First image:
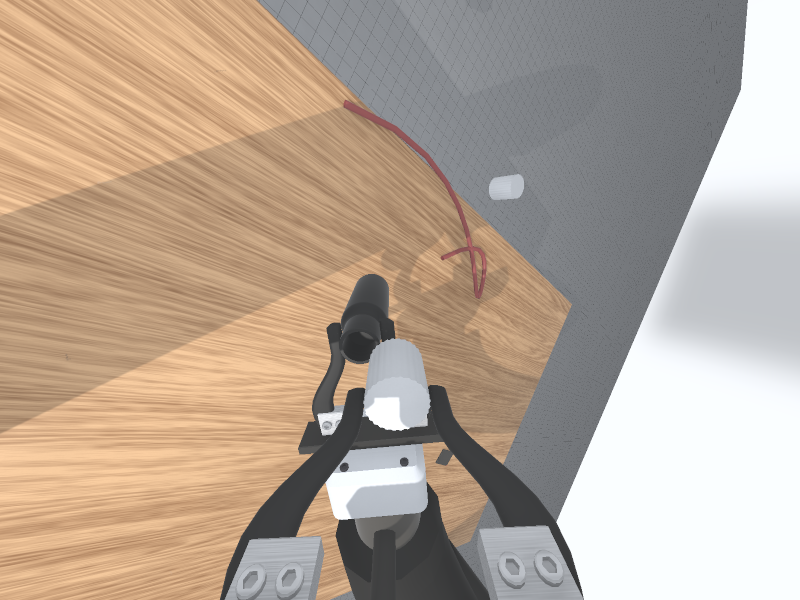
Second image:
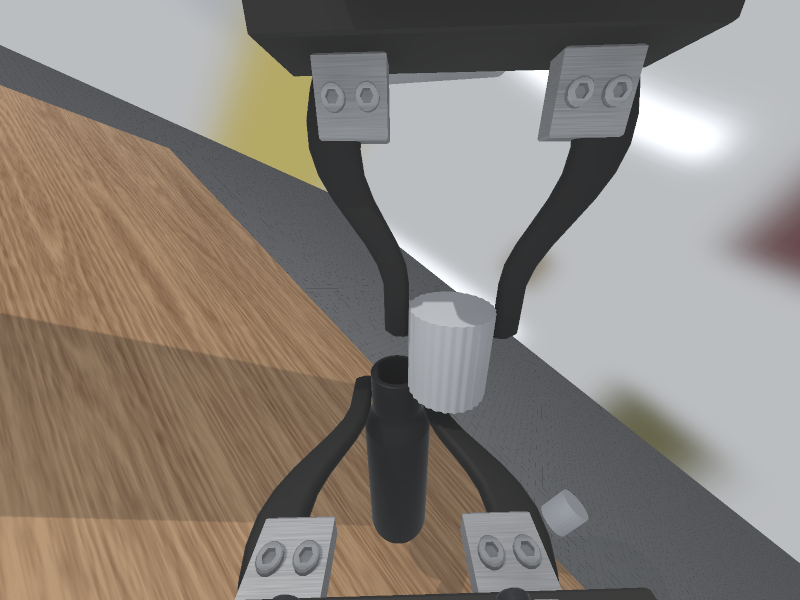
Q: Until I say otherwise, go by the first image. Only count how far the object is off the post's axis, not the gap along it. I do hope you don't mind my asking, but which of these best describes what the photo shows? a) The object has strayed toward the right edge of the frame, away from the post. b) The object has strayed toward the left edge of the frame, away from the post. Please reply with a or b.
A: a
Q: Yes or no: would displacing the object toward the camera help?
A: Yes
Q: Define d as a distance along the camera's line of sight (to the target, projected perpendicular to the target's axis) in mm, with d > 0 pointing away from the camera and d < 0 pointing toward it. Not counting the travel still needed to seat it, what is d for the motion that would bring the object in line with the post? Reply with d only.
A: -7
